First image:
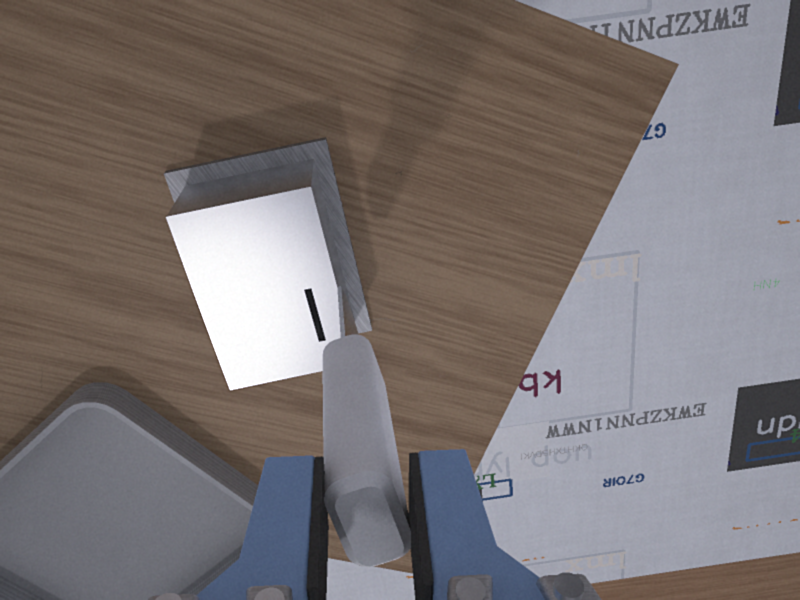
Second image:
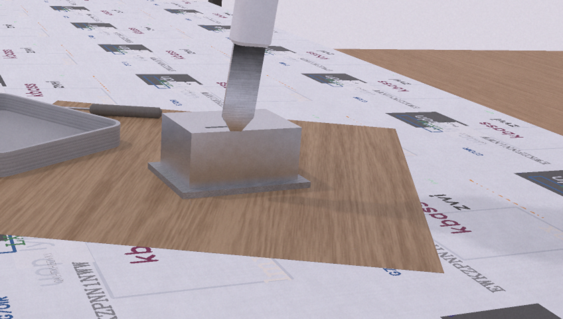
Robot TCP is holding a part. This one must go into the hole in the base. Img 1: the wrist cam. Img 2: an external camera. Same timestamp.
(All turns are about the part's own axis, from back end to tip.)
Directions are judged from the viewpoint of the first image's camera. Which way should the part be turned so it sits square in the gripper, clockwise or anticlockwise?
Clockwise
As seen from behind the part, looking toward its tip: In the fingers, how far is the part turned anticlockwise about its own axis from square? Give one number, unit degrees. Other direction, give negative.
+16
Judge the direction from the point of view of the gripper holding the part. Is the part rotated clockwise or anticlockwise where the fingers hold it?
Anticlockwise
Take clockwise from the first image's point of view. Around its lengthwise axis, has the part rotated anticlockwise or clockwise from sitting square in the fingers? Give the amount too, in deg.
Anticlockwise, 16°
